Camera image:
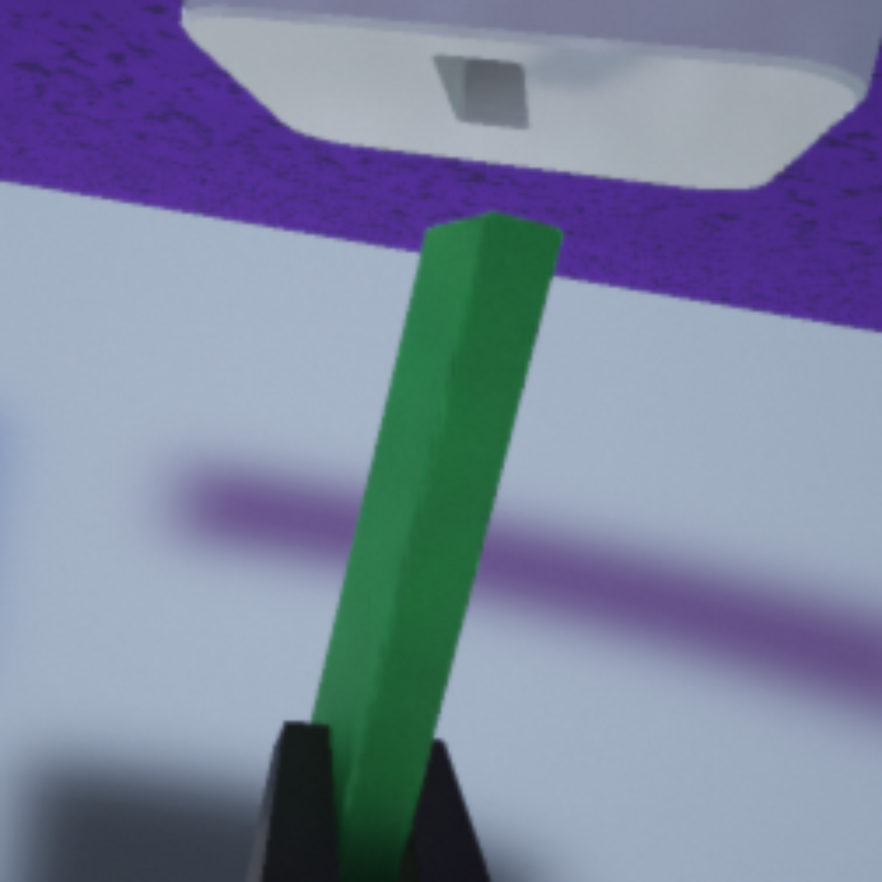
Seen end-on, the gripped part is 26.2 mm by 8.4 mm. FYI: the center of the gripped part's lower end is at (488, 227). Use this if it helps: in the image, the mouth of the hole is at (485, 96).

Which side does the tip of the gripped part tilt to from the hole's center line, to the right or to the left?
Right
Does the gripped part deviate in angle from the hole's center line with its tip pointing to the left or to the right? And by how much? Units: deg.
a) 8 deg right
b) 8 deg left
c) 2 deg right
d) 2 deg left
c
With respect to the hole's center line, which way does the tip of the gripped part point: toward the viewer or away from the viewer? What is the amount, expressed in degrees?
0 deg
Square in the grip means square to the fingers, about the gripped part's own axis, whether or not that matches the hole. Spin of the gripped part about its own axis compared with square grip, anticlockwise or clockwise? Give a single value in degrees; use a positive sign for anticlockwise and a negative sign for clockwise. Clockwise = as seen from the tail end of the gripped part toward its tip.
0
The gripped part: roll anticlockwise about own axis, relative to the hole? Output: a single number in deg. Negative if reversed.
-22
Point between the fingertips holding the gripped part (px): (357, 738)
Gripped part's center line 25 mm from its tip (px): (436, 439)
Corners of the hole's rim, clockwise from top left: (430, 53), (523, 62), (530, 130), (457, 122)
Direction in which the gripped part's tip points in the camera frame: [0.21, -0.97, -0.15]
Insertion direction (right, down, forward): [0.18, -0.97, -0.14]
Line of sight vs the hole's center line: 76 deg
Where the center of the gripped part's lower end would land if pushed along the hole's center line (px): (514, 101)
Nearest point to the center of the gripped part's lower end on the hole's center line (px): (460, 222)
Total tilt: 2 deg
